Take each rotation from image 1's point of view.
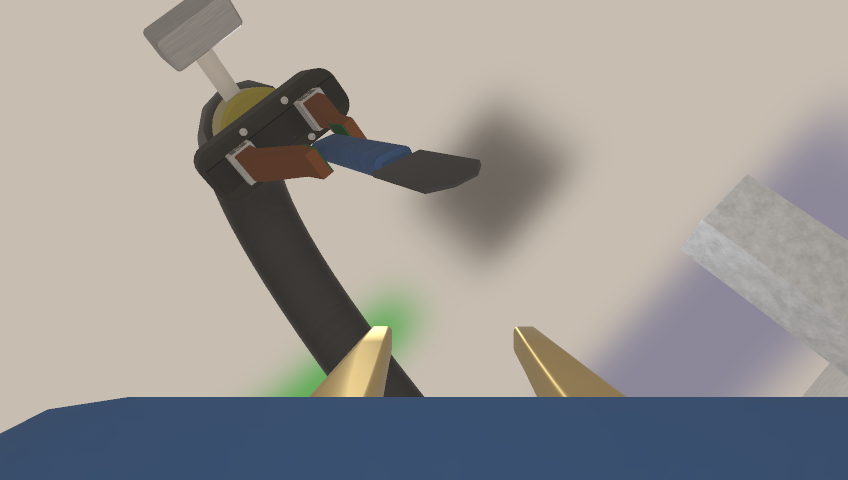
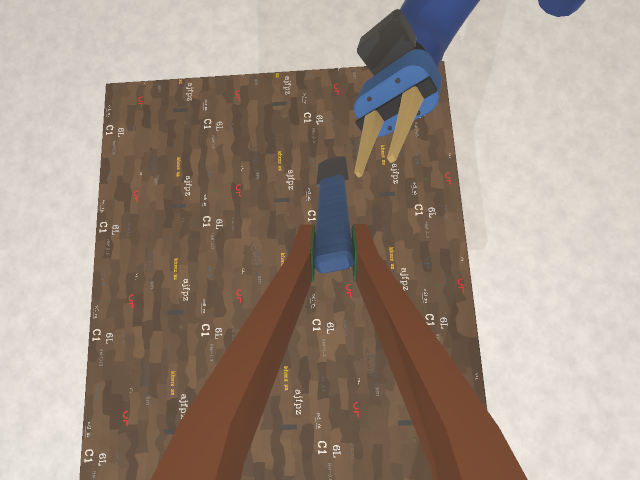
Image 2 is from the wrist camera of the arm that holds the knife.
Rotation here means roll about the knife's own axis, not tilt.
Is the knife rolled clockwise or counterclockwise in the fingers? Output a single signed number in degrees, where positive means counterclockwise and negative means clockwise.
-14
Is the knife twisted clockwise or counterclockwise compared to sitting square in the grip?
Clockwise
